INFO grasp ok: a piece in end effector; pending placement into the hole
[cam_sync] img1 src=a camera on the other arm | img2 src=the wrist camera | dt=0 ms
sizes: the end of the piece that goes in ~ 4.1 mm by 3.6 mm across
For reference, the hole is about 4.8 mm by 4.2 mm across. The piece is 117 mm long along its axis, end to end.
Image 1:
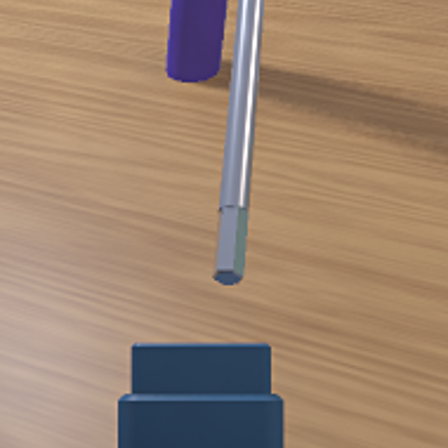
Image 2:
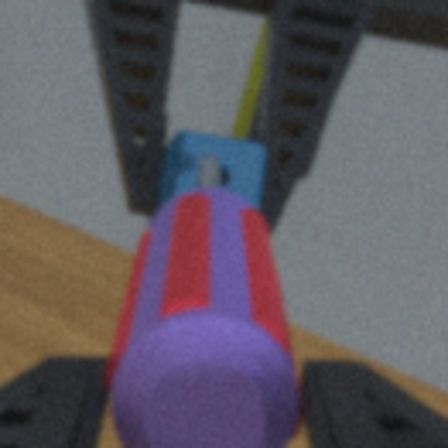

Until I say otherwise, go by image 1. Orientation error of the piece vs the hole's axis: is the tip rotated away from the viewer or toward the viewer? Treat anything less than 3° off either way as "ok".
toward
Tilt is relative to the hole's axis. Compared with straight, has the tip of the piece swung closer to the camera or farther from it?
closer
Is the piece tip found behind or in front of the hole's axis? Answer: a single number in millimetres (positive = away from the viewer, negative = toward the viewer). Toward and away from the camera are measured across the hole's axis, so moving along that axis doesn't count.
-0.6
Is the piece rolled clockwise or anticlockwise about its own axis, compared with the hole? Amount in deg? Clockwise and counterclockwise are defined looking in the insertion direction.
Hard to tell from this view: somewhere between 24.0° clockwise and 10.0° anticlockwise. I'd look again from closer, or from another side.
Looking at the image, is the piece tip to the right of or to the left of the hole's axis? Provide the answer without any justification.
right
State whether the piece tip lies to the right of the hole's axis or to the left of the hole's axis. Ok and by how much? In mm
right, 3.4 mm
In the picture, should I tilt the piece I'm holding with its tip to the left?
No
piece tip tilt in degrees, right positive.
-4.7
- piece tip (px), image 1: (227, 278)
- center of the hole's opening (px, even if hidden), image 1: (200, 346)
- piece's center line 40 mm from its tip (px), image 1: (247, 48)
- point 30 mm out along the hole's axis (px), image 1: (200, 116)
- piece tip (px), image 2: (209, 162)
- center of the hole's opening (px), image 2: (219, 176)
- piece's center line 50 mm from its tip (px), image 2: (207, 227)
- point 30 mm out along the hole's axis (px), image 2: (247, 147)
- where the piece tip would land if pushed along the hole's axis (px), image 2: (202, 170)
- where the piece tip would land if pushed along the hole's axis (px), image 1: (228, 345)
